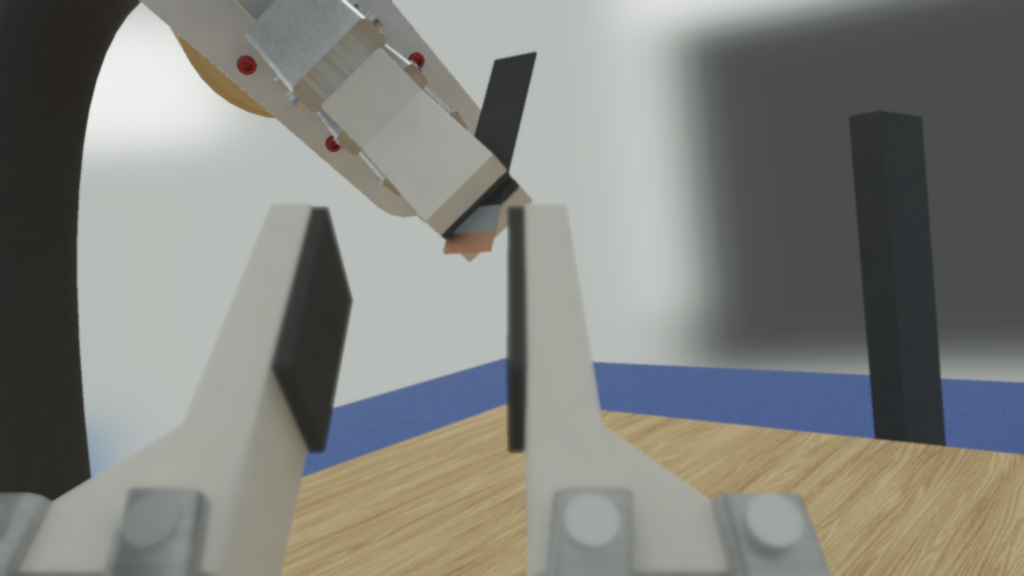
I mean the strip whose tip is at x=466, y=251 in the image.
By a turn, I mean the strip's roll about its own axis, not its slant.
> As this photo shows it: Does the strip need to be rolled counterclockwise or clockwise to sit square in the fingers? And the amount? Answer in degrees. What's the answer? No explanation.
counterclockwise, 4 degrees
